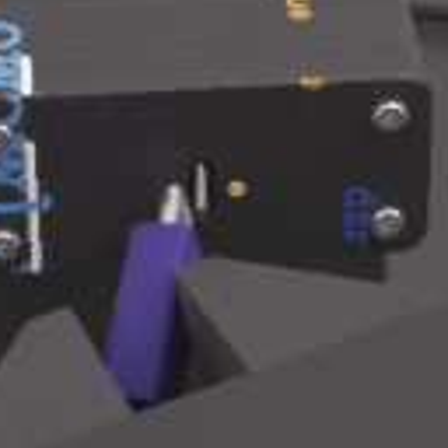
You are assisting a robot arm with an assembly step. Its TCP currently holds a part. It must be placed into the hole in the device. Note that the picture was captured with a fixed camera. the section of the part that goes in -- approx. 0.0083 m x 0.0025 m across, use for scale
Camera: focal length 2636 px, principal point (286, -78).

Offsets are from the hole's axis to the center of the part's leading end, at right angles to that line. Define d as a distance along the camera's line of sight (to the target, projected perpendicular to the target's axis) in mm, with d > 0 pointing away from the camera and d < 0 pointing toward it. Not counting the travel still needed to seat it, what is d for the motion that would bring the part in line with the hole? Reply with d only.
-1

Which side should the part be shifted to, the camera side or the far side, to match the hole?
The camera side, 1 mm.

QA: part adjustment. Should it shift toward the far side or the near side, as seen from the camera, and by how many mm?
Near side, 1 mm

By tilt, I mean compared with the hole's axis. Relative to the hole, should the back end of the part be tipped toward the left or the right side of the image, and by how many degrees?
Toward the right side, 13.9 degrees

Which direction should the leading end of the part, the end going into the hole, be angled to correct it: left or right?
left

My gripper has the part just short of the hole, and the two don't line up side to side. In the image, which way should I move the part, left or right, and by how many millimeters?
Right, 3 mm

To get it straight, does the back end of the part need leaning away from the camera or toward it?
Toward the camera

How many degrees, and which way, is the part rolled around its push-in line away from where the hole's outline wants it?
11.1° counterclockwise.
